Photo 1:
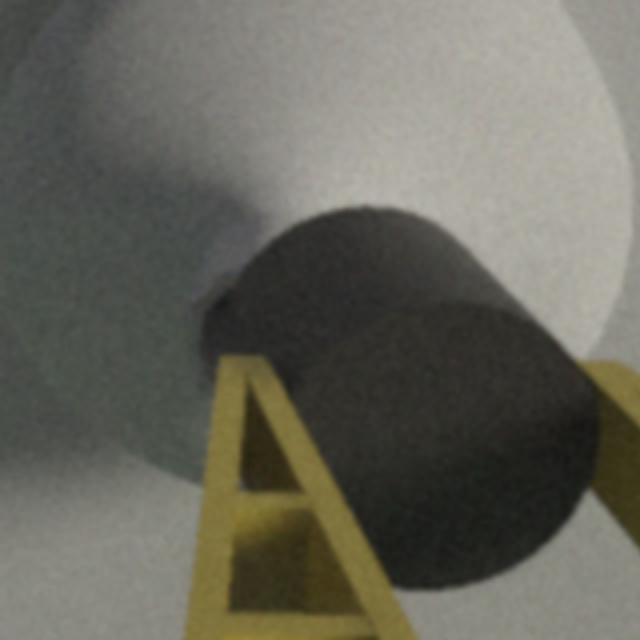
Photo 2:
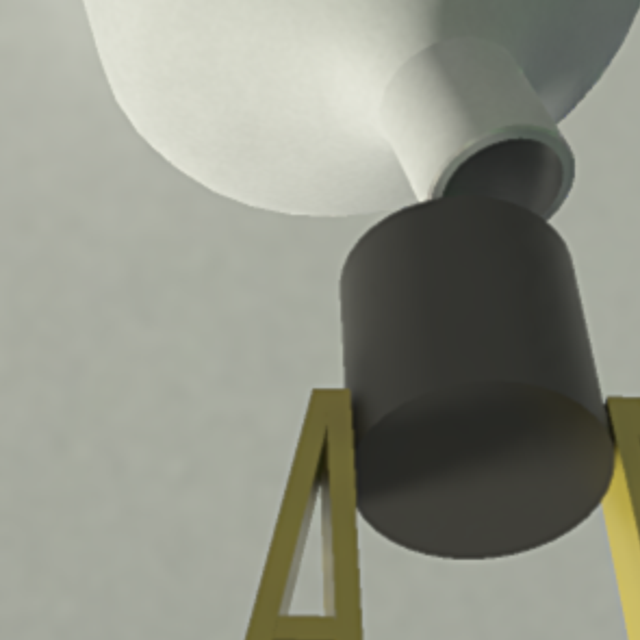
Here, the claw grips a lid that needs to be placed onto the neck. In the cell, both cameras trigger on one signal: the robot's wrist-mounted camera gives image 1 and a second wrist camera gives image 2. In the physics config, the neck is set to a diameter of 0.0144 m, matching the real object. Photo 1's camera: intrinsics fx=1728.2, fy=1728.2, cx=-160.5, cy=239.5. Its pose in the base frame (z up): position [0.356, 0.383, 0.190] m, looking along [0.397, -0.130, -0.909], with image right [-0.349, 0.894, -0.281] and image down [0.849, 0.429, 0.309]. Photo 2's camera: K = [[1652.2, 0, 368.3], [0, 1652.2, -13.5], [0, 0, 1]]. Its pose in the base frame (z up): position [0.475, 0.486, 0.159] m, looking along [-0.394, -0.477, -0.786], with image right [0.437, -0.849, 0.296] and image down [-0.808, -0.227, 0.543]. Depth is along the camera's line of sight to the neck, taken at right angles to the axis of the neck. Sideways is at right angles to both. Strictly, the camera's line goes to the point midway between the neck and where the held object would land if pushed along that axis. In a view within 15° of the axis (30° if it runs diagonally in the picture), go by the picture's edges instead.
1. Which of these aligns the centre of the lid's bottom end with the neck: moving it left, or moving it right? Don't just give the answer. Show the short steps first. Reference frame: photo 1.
Leading end at [356, 332], neck at [272, 345]
Gap along the axis ≈ 6.4 mm
Pushed straight on, it lands at [356, 304]
Its miss has a component of 80.0 px right
Scale that way ≈ 12.91 px/mm
Offset = 80.0 / 12.91 = 6.2 mm
Answer: Left
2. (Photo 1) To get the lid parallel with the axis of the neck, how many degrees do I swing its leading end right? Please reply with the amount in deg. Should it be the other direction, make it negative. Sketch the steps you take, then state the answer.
Leading end at [356, 332]
20 mm back along its center line: [432, 444]
If it were straight, that would be at [353, 441]
The difference has a component of 80.0 px right
At about 16.08 px/mm, that's 80.0 / 16.08 = 5.0 mm
Its tail end leans asin(5.0 / 20) = 14° that way, so its leading end points left
Answer: 14
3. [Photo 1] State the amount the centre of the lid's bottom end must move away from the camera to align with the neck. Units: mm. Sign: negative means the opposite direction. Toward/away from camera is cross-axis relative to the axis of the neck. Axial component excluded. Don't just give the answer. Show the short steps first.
Photo 1: leading end at [356, 332], neck at [272, 345]
Photo 2: leading end at [456, 282], neck at [502, 190]
Let g be the gap along the axis, d the offset away from photo 1's camera, and s the offset to the right in photo 1
s ≈ 6.2 mm
In photo 1 it looks -1.9 mm out along the axis: 0.37 g + 0.93 d - 0.05 s = -1.9
In photo 2 it looks 5.0 mm out along the axis: 0.73 g - 0.6 d - 0.34 s = 5.0
Solving: g = 6.3 mm, d = -4.2 mm
Answer: 4.2
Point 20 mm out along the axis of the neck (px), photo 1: [257, 449]
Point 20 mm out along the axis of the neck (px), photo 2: [591, 348]
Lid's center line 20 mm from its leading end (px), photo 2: [480, 464]
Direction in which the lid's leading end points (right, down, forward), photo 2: [-0.05, -0.55, 0.83]
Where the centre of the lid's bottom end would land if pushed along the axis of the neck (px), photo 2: [432, 234]
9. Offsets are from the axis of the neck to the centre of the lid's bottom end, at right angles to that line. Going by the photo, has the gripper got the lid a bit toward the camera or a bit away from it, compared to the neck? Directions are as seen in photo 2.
A bit away from the camera, 0.9 mm.
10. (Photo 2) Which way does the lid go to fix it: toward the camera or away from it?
Toward the camera, 0.9 mm.
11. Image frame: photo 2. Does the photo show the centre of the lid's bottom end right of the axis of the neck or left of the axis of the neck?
Left
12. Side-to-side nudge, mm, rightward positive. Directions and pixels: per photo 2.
7.5 mm
